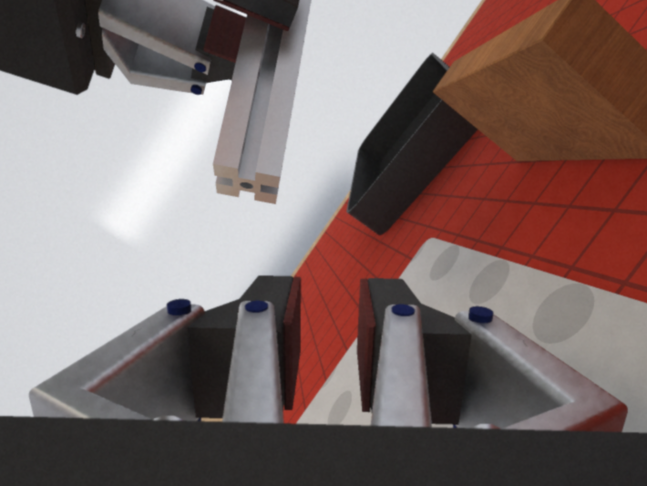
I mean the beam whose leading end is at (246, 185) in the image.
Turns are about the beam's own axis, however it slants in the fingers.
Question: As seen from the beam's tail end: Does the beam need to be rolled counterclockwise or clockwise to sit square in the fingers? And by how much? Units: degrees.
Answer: 11.7 degrees counterclockwise
